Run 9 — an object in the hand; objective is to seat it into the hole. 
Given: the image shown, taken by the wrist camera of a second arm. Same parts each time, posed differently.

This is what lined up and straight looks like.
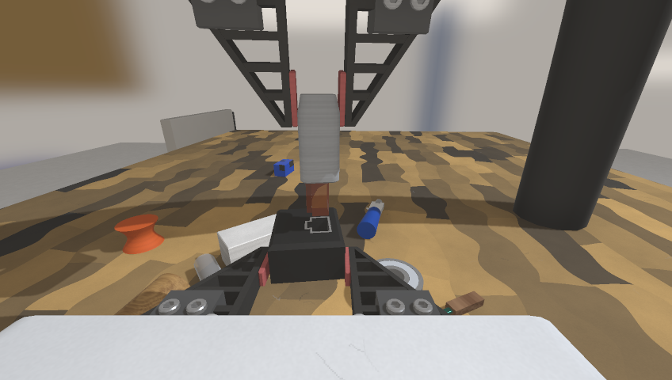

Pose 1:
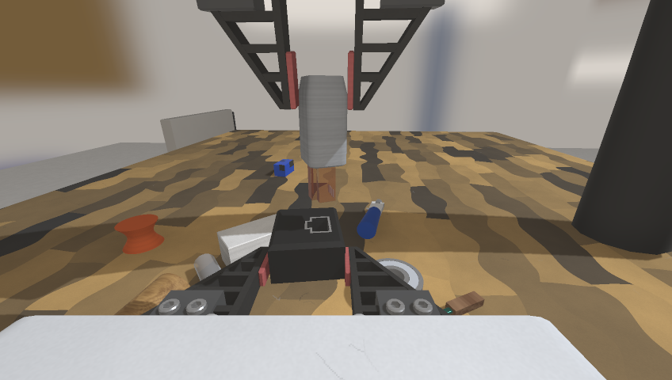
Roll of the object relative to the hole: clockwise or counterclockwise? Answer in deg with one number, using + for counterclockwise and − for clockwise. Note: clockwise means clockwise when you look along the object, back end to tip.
+14
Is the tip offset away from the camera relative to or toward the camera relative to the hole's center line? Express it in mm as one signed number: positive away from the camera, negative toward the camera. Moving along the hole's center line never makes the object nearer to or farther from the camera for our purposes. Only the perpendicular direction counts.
+0.5
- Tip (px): [323, 196]
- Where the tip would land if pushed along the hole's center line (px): [323, 223]
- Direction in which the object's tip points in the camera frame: [0.00, 0.93, 0.37]
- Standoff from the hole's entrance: 12.6 mm

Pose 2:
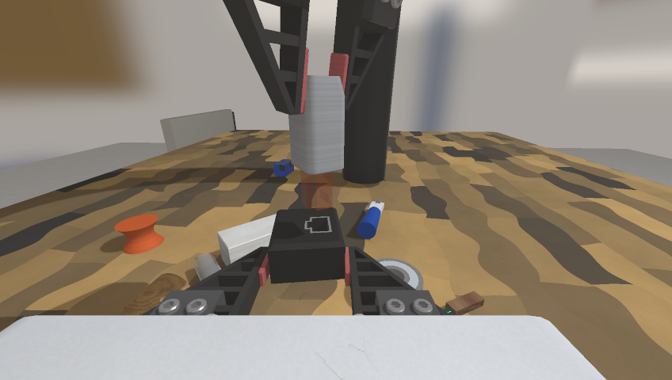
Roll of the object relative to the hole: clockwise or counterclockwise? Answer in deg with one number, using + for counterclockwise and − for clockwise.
+25
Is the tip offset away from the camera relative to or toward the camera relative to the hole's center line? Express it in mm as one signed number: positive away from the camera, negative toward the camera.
-5.6
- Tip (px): [317, 203]
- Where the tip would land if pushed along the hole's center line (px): [318, 230]
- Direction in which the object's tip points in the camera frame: [0.00, 0.93, 0.37]
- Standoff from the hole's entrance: 12.2 mm

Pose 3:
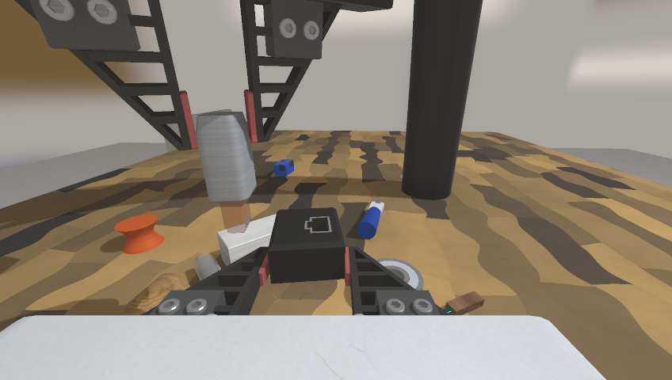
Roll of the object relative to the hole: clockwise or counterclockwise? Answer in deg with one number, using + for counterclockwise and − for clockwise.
-2
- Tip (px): [240, 225]
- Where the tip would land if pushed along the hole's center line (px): [240, 226]
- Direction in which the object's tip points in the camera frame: [0.01, 0.93, 0.37]
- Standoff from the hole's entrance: 0.2 mm

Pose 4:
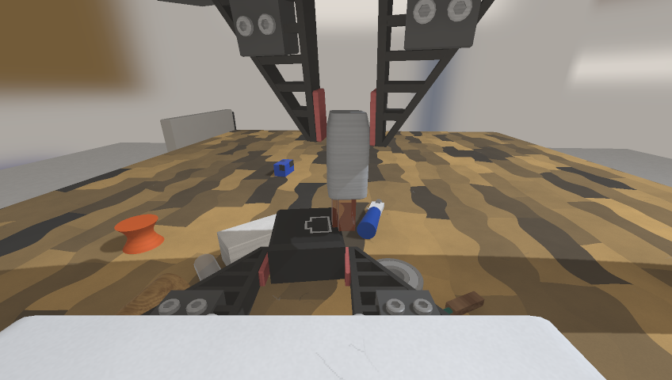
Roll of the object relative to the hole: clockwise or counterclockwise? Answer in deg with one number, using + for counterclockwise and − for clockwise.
-1
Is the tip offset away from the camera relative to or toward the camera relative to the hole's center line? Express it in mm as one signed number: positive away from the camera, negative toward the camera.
-1.9
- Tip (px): [345, 224]
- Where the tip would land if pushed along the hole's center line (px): [345, 226]
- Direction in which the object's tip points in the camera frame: [0.00, 0.93, 0.37]
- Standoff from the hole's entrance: 1.0 mm
